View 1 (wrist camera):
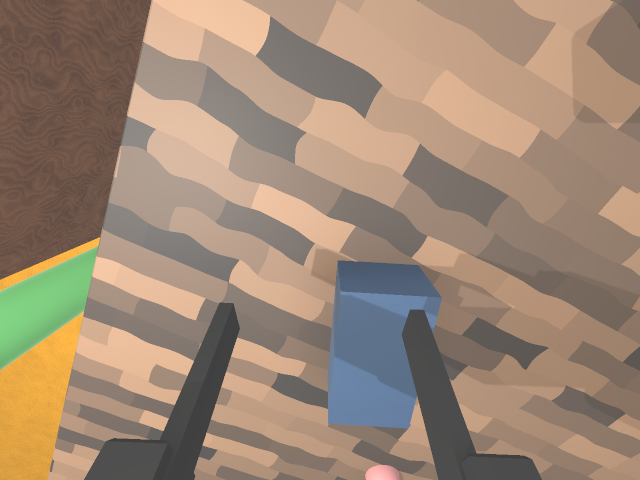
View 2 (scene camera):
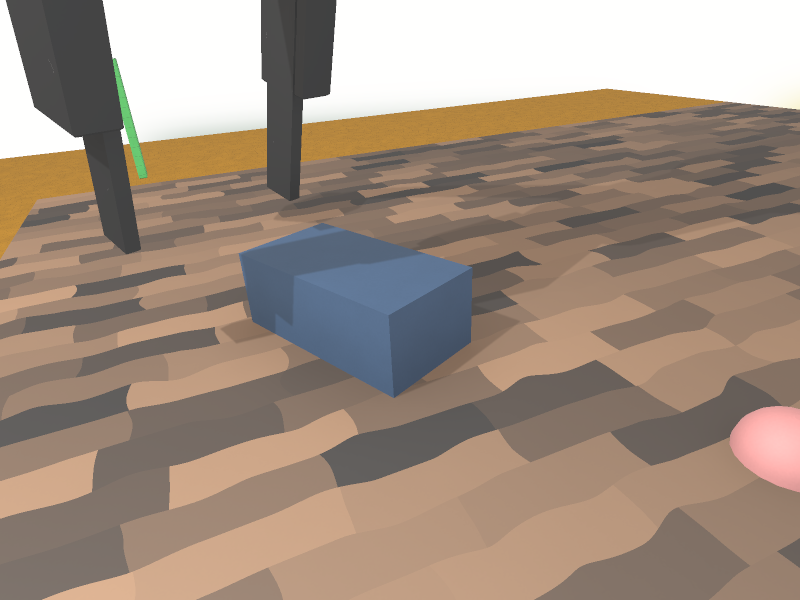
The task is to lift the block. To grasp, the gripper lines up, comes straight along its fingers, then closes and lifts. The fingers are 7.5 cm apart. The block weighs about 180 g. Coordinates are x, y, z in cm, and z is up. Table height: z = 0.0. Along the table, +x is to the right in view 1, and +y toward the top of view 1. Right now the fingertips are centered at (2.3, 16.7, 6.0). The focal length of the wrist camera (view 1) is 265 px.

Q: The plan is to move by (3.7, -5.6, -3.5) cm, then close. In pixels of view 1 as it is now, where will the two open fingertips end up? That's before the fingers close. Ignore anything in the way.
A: (321, 355) and (438, 359)

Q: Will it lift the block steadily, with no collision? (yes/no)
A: yes

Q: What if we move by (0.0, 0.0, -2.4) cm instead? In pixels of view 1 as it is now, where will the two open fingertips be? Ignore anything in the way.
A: (251, 287) and (392, 292)

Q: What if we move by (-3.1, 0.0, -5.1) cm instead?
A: (214, 264) and (333, 268)

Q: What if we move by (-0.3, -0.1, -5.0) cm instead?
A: (258, 267) and (378, 271)

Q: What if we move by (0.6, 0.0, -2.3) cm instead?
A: (261, 288) and (403, 293)

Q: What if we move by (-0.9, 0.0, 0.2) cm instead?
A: (215, 318) and (385, 324)

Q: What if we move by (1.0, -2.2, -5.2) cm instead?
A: (281, 294) and (394, 298)

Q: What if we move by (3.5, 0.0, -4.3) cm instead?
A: (318, 271) and (445, 276)

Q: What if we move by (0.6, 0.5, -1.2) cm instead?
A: (256, 292) and (411, 297)
